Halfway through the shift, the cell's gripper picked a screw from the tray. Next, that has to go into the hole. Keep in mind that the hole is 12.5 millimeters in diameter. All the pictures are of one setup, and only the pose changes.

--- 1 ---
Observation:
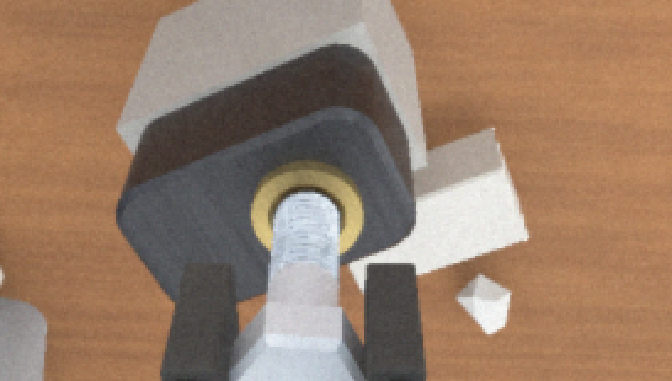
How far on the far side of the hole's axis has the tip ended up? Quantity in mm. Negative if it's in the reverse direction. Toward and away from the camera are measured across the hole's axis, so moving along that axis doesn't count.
0
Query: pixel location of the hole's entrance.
(307, 217)
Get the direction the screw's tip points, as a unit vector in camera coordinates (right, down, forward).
[0.00, -0.62, 0.79]
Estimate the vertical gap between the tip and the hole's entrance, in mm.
0 mm

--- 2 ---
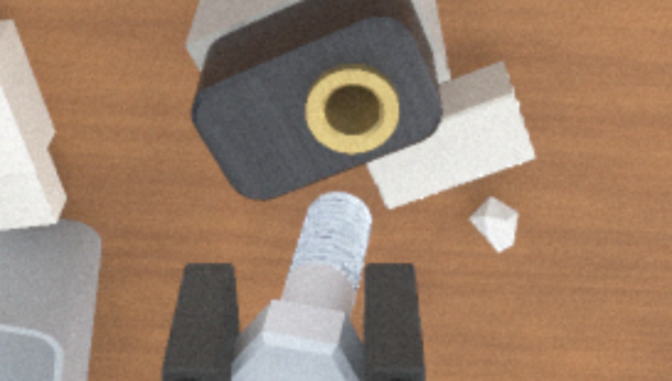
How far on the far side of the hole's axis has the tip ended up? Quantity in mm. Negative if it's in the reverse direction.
-2
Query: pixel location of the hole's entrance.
(352, 112)
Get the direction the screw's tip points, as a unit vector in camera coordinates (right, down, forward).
[0.15, -0.62, 0.77]
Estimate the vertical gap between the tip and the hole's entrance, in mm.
43 mm

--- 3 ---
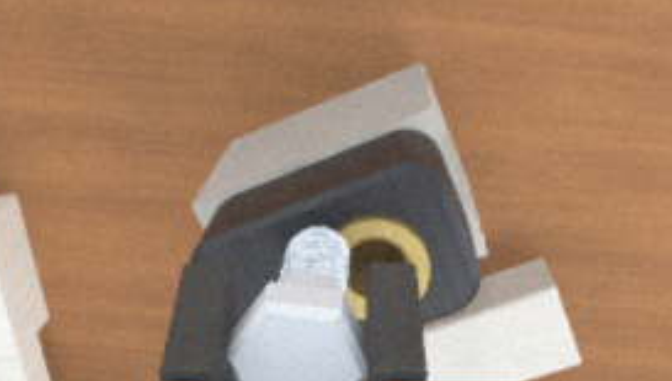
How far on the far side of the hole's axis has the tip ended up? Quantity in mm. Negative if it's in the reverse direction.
-2
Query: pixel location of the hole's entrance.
(375, 271)
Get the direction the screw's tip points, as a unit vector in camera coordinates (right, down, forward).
[0.05, -0.39, 0.92]
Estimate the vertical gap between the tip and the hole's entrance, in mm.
0 mm

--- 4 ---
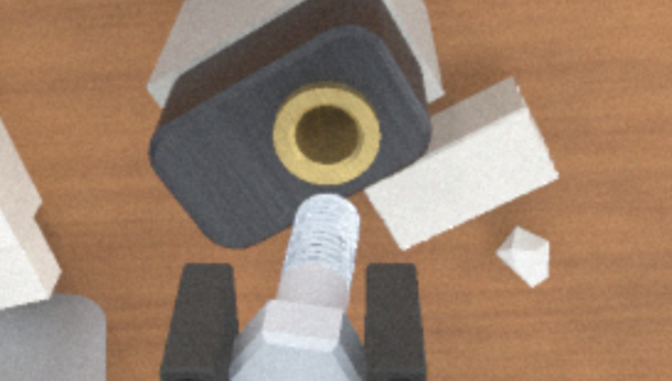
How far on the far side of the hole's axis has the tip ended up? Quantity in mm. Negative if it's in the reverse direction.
8
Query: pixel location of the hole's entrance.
(326, 137)
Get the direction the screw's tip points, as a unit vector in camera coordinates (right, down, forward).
[0.10, -0.61, 0.79]
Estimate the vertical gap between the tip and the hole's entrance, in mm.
17 mm

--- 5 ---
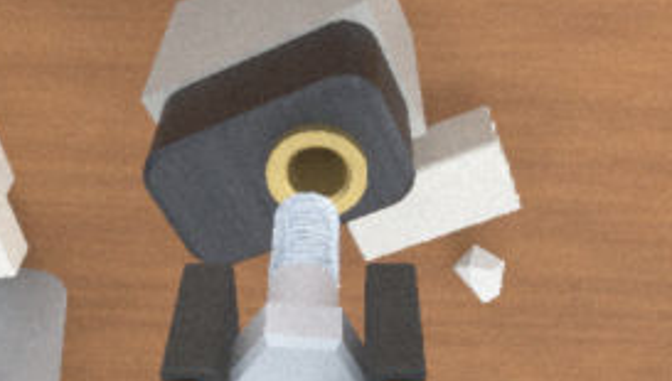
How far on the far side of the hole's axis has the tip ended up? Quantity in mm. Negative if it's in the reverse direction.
-3
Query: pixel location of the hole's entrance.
(316, 176)
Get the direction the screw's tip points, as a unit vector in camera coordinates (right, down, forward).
[0.00, -0.62, 0.79]
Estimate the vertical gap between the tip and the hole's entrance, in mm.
20 mm

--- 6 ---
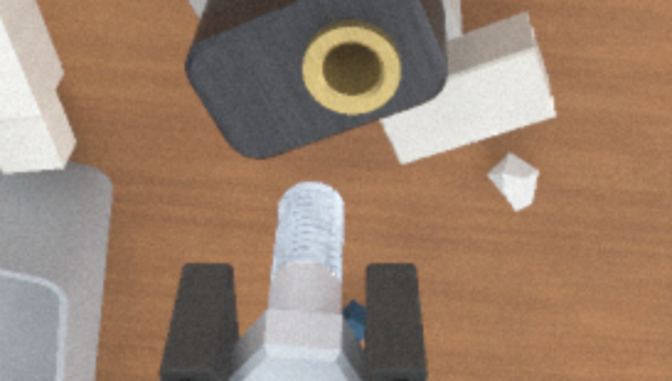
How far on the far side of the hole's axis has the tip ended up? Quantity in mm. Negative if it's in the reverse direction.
5
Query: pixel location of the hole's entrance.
(351, 72)
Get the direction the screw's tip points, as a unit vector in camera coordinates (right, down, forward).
[0.02, -0.68, 0.73]
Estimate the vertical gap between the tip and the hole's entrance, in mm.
40 mm

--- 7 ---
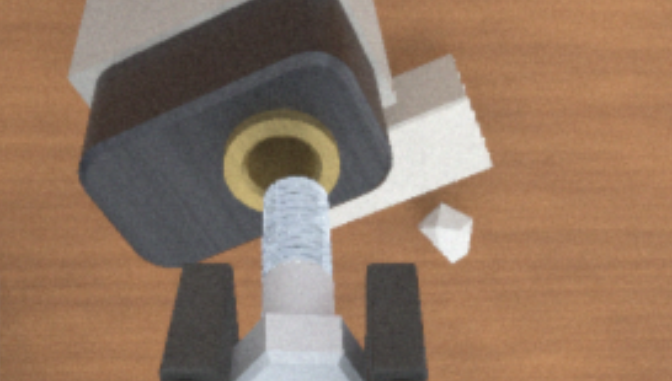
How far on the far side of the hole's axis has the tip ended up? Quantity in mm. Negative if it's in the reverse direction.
6
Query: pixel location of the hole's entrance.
(281, 168)
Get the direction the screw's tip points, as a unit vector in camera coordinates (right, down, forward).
[-0.05, -0.72, 0.70]
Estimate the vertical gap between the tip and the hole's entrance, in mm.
1 mm

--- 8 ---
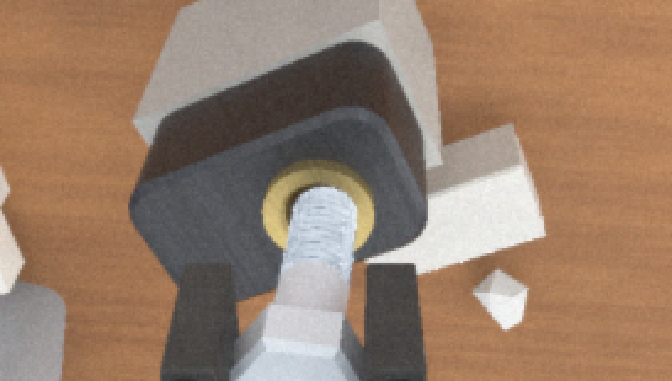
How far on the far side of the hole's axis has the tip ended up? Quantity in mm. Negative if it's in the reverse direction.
-1
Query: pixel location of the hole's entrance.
(318, 216)
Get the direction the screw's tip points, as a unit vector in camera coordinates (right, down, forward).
[0.09, -0.65, 0.76]
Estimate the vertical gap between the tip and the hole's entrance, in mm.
0 mm
